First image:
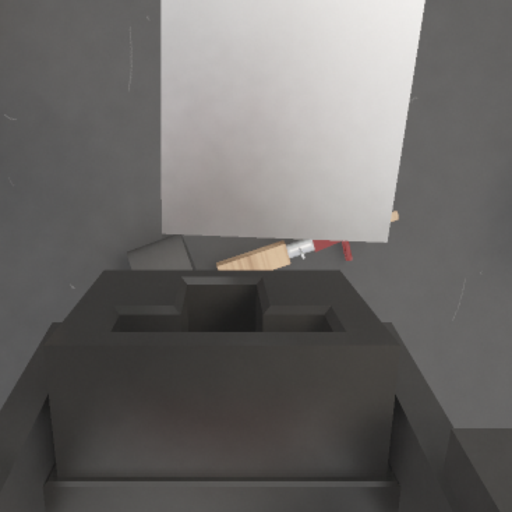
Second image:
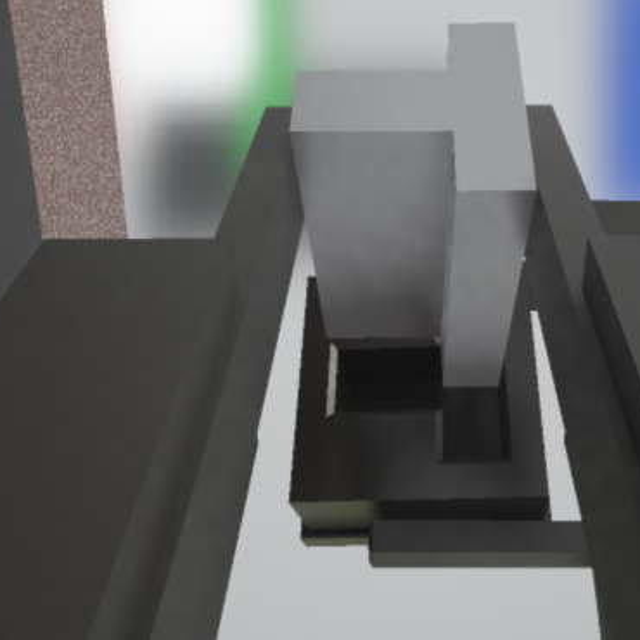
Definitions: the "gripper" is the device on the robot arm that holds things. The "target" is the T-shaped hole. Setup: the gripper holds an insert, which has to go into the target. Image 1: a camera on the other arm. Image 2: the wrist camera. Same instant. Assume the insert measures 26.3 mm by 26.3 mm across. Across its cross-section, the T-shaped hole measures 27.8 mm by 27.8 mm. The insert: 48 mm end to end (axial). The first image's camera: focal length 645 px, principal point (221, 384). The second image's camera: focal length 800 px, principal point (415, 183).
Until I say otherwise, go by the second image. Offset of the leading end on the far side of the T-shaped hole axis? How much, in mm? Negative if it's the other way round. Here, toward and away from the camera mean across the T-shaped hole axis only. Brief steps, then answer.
The second image: leading end at (410, 310), T-shaped hole at (416, 375)
The first image: leading end at (267, 214), T-shaped hole at (221, 300)
Let g be the gap along the axis, d the offset away from the second image's camera, and s the offset to the right in the second image
s ≈ 1.0 mm
In the second image it looks 10.1 mm out along the axis: 0.39 g + 0.92 d - 0.01 s = 10.1
In the first image it looks 11.5 mm out along the axis: 0.97 g + 0.04 d - 0.25 s = 11.5
Solving: g = 11.9 mm, d = 6.0 mm
Final answer: 6.0

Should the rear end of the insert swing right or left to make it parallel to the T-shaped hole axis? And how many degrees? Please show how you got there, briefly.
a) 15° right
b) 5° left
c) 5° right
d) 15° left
Leading end at (410, 310)
30 mm back along its center line: (409, 196)
If it were straight, that would be at (391, 204)
The difference has a component of 19.9 px right
At about 7.64 px/mm, that's 19.9 / 7.64 = 2.6 mm
Its rear end leans asin(2.6 / 30) = 5° that way, so its leading end points left
Final answer: b

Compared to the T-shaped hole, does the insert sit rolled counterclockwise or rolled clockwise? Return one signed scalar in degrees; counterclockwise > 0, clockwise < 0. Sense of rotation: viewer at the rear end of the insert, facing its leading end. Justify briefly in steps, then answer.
Across its leading end, its midline runs from (328, 310) to (492, 309)
Matched to the T-shaped hole, that would run from (328, 310) to (492, 310)
So it's rolled about 0°
Final answer: 0

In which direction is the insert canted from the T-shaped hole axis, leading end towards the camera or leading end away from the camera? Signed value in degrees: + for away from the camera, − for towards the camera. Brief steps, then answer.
If it were straight, the insert would be seen about 27° from end-on
It's seen about 29° from end-on
Its rear end leans 29 - 27 = 2° away from the camera, so its leading end points towards the camera
Final answer: -2
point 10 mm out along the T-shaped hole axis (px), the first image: (221, 228)
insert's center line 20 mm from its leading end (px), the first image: (279, 46)
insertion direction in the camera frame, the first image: [0.00, 0.93, 0.38]
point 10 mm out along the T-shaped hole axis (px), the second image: (411, 350)
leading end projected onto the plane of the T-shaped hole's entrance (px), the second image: (416, 341)
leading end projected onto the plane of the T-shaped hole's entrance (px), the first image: (265, 300)
